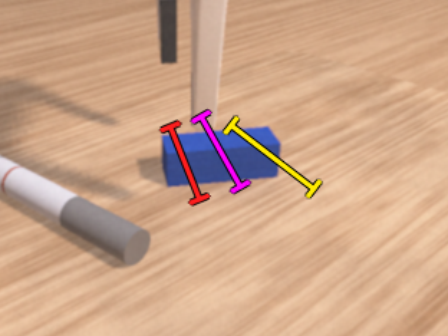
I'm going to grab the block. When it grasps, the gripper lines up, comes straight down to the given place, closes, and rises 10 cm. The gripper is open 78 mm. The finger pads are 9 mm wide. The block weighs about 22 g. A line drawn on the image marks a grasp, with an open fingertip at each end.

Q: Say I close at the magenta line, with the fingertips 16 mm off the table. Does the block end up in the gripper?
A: Yes
